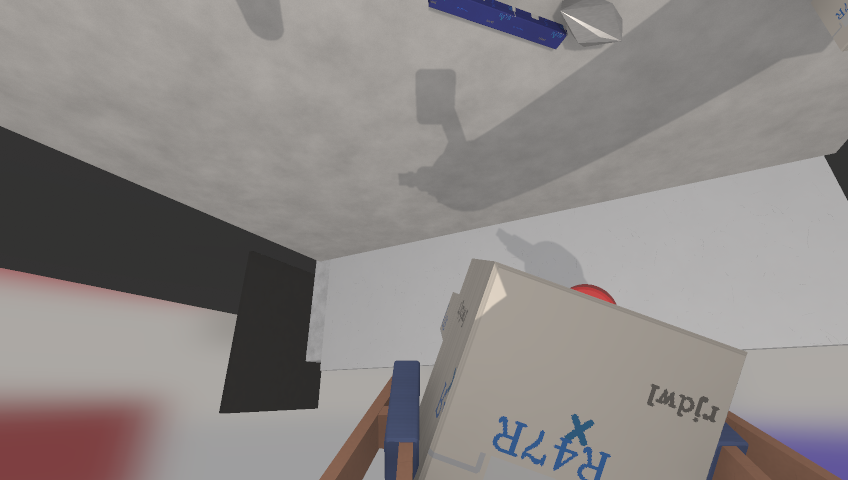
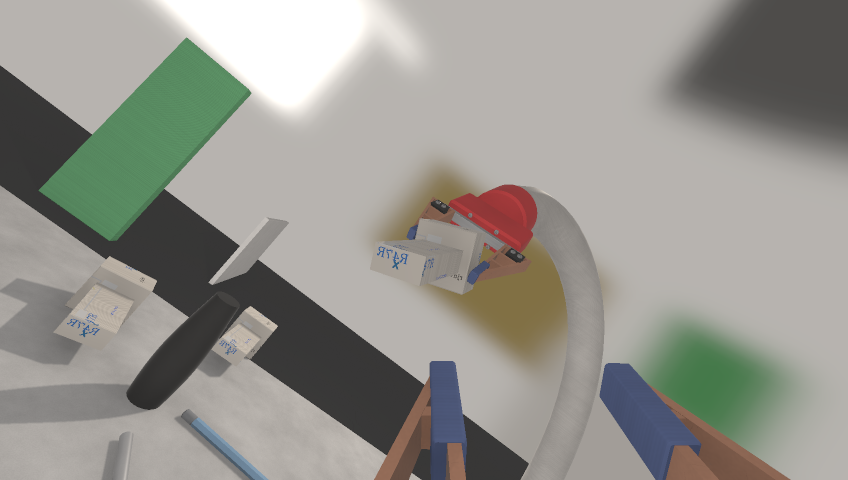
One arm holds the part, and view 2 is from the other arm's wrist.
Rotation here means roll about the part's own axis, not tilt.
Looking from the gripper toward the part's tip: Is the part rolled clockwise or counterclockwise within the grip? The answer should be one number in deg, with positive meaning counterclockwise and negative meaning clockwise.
-18.9
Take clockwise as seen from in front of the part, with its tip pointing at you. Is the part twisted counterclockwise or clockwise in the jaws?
counterclockwise
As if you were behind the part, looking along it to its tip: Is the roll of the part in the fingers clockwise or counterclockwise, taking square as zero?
clockwise
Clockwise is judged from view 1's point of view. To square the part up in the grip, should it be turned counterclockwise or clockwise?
counterclockwise
